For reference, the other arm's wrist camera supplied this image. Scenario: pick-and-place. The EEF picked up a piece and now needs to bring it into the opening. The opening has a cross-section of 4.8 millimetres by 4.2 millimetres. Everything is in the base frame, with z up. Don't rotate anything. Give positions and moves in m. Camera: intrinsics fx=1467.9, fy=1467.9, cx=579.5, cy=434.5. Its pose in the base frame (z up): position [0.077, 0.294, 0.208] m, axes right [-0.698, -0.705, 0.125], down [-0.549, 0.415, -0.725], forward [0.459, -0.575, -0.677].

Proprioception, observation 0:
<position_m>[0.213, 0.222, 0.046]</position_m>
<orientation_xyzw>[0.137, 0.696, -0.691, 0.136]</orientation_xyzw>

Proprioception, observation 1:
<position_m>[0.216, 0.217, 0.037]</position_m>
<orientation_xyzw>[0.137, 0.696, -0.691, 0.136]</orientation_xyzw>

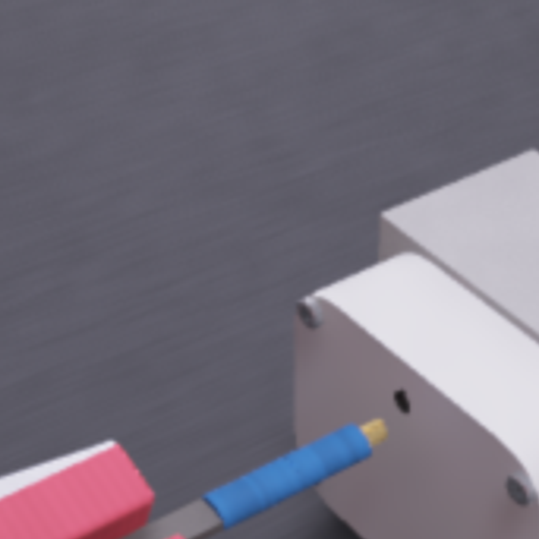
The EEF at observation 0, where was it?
[0.213, 0.222, 0.046]
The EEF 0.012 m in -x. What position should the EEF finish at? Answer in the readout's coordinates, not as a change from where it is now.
[0.204, 0.217, 0.037]
